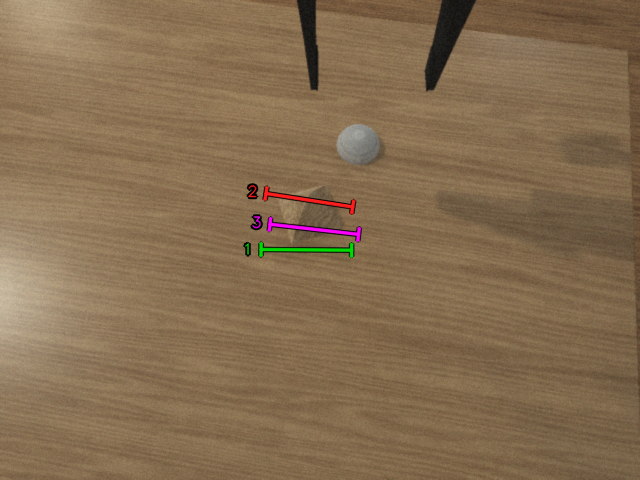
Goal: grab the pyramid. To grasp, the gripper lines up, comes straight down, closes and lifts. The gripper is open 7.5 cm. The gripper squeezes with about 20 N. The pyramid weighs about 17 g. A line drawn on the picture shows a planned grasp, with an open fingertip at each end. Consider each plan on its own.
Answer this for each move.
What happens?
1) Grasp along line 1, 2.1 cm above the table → The fingers miss it, and close on air.
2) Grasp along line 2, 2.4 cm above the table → It slips out of the fingers as they lift.
